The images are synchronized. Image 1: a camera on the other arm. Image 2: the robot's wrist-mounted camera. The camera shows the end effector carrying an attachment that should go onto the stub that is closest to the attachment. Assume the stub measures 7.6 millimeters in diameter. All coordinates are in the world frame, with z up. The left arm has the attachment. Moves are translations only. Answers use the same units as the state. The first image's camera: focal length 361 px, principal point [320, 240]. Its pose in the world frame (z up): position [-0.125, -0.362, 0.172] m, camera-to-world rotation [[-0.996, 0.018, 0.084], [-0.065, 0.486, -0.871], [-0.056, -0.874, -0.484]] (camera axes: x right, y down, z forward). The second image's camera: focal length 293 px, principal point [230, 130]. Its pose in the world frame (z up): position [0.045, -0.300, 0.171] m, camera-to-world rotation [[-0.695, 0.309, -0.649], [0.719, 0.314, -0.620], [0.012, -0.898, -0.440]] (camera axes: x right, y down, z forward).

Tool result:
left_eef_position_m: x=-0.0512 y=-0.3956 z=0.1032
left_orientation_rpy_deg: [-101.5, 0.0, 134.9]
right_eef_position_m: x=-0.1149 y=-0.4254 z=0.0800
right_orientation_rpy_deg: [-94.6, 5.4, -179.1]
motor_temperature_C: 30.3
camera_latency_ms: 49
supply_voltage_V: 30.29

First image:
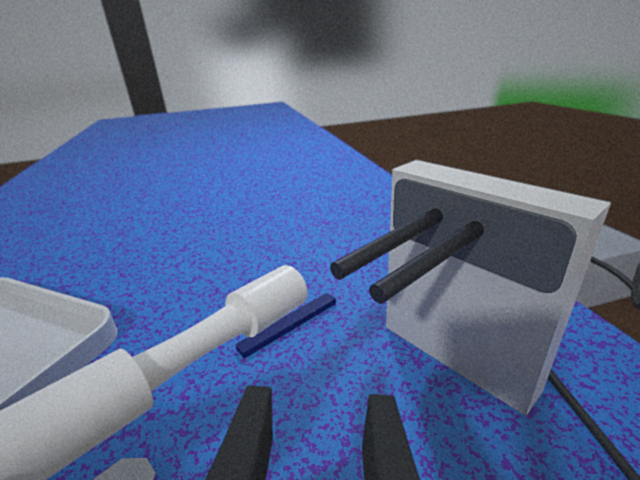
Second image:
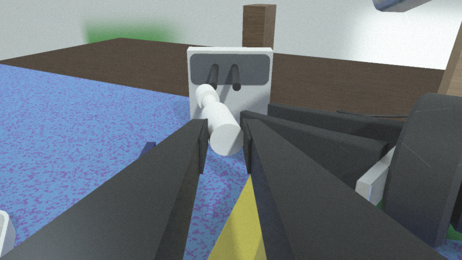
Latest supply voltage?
30.29 V
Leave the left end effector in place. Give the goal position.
x=-0.0512 y=-0.3956 z=0.1032
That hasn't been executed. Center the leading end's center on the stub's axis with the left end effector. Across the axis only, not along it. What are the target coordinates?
x=-0.0549 y=-0.3919 z=0.1032
